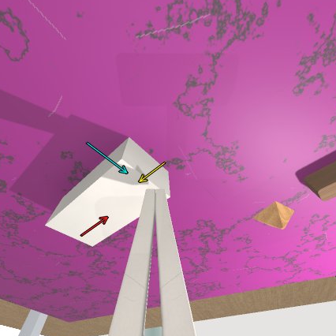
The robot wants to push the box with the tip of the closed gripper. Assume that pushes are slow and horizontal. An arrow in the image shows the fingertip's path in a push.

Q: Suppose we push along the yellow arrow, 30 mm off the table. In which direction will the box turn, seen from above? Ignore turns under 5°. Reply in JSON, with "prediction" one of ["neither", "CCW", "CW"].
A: {"prediction": "neither"}
